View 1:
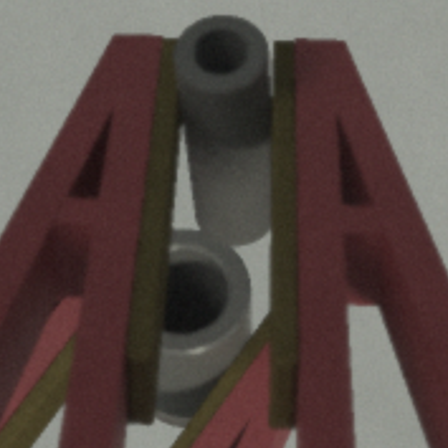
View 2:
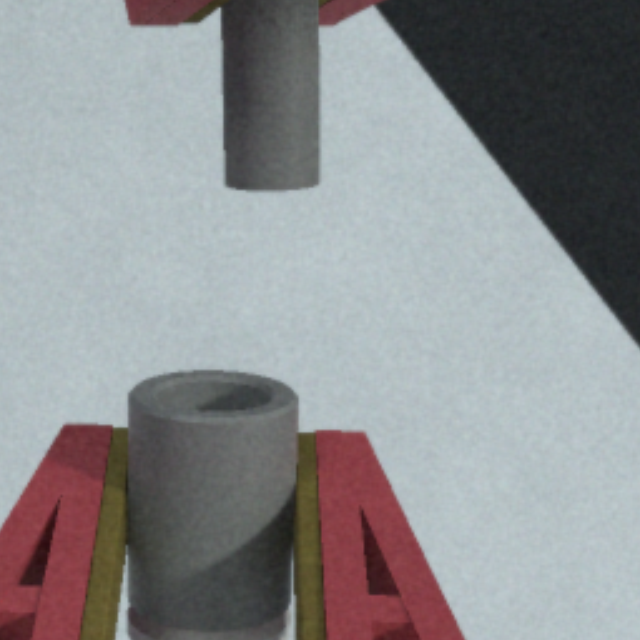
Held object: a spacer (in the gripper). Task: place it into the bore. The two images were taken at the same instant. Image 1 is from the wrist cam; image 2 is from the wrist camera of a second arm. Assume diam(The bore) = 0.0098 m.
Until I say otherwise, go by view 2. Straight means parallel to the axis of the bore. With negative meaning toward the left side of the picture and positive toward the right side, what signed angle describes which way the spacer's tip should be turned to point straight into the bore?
-3°
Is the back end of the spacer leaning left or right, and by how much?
Left, 3°
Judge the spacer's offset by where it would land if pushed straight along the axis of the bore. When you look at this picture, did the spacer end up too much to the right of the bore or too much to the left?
right
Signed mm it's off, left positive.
-4.5 mm
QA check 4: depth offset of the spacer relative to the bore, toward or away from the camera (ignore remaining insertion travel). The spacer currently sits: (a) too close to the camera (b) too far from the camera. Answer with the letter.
b
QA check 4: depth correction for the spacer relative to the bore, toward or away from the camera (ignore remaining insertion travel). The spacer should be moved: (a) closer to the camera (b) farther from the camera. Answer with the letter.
a
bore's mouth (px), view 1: [182, 289]
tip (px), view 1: [235, 210]
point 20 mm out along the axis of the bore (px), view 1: [172, 201]
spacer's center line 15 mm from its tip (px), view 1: [228, 127]
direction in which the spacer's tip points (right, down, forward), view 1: [0.06, 0.56, 0.82]
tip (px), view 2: [272, 183]
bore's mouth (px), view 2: [213, 392]
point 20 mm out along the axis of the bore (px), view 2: [218, 157]
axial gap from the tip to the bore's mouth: 17.3 mm
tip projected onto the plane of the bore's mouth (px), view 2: [266, 380]
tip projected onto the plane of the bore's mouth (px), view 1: [238, 285]
